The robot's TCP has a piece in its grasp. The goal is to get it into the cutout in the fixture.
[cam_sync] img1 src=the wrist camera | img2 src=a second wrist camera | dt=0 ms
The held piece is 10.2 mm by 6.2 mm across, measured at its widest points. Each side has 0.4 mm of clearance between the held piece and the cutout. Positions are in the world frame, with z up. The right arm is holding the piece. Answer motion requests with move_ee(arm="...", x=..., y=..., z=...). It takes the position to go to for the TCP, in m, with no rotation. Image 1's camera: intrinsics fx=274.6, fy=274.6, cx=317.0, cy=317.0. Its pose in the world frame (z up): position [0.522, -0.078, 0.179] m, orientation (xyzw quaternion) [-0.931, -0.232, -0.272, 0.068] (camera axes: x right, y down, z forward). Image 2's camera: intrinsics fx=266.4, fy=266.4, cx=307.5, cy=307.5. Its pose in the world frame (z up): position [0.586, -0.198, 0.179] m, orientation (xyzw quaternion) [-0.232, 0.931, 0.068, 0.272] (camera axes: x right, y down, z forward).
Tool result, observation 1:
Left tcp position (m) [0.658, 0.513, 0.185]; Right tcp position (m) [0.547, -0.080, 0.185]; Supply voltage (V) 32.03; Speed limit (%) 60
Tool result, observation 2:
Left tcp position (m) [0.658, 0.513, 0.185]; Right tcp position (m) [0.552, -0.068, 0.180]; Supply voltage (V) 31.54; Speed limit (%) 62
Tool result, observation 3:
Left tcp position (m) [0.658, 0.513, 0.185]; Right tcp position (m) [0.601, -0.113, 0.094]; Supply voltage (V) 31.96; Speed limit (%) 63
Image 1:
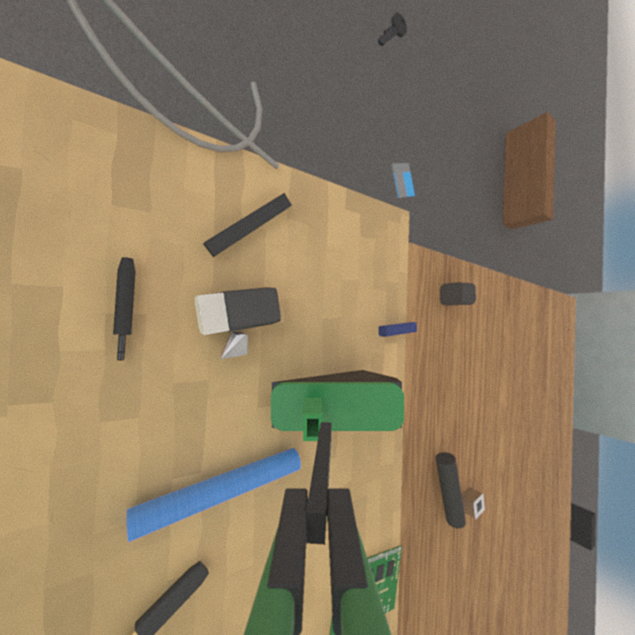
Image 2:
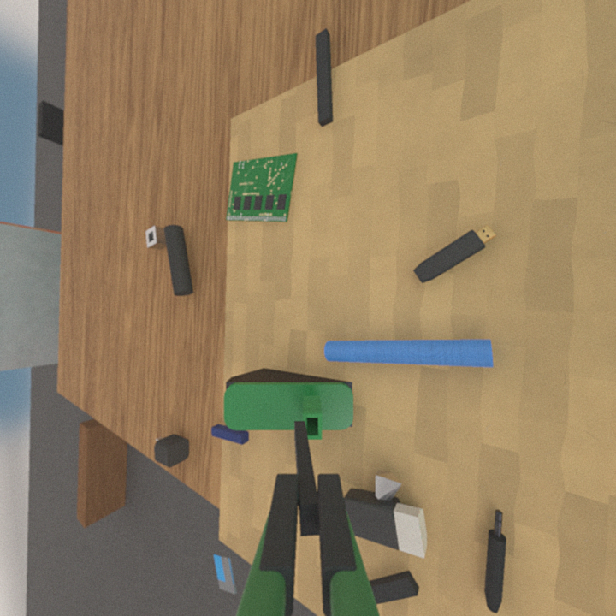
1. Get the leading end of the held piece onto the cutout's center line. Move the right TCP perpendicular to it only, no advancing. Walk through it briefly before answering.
Now at [0.601, -0.113, 0.094]
Move by [-0.006, -0.003, -0.004]
x: 0.601 - 0.006 = 0.595
y: -0.113 - 0.003 = -0.116
z: 0.094 - 0.004 = 0.090
So: move_ee(arm="right", x=0.595, y=-0.116, z=0.090)
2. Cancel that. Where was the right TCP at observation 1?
[0.547, -0.080, 0.185]
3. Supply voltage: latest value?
31.96 V
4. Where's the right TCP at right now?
[0.601, -0.113, 0.094]
